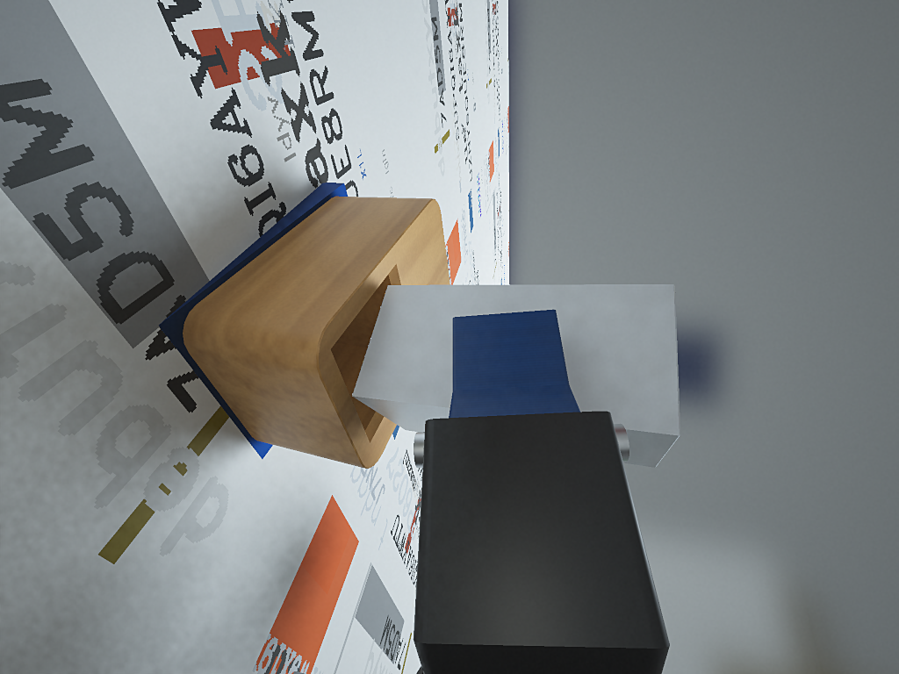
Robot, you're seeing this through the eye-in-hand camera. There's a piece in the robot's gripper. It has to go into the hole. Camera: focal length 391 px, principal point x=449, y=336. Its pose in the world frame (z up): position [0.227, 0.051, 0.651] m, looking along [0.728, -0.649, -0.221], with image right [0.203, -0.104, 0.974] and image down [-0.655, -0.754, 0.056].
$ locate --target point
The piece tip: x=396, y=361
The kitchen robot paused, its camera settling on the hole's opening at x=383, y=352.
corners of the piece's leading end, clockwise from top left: x=387, y=285, x=428, y=337, x=404, y=430, x=351, y=396
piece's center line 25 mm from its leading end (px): x=487, y=369
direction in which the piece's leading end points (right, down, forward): [-0.93, -0.05, 0.37]
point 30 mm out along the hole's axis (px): x=493, y=369
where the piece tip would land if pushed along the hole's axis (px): x=383, y=359
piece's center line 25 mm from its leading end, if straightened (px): x=488, y=376
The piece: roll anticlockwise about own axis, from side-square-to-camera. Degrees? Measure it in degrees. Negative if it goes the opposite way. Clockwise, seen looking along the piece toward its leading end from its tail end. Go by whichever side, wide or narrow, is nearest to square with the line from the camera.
-21.5
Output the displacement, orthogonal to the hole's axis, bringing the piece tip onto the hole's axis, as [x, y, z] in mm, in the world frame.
[1.0, 1.7, 0.1]
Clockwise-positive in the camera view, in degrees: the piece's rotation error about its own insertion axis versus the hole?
-22.2°
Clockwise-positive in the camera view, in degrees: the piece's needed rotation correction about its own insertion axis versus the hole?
22.2°
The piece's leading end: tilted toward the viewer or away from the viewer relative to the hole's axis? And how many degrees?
4.5° away
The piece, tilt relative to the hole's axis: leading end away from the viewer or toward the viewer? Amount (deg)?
4.5° away
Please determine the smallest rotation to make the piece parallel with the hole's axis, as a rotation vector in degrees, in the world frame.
[6, 0, 1]
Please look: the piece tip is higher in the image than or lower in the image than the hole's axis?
lower
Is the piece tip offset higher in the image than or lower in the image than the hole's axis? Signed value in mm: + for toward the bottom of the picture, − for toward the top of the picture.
+1.9
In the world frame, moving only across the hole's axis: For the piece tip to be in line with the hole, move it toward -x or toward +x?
+x
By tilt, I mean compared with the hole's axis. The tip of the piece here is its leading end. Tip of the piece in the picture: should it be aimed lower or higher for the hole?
higher
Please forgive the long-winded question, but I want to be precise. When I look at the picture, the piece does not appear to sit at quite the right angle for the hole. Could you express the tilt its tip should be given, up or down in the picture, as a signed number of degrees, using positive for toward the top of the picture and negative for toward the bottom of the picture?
+4.1°
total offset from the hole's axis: 1.9 mm
